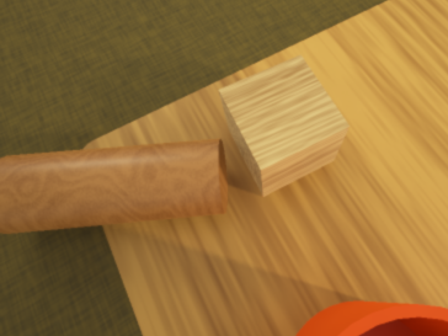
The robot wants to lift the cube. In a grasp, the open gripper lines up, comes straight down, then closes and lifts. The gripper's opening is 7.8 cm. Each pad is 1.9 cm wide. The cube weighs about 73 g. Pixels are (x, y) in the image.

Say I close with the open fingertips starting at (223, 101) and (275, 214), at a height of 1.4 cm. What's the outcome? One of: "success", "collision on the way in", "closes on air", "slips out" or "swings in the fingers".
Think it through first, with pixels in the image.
Way in: clear.
The fingers overlap it by 3.6 cm from their tips.
Width at the pads: 5.0 cm
Once gripped, the pads press on it head-on.
Weight: about 73 g
Center of mass: (281, 128), 2.2 cm horizontally from the middle of where it's gripped
The pads can hold that.
Answer: success
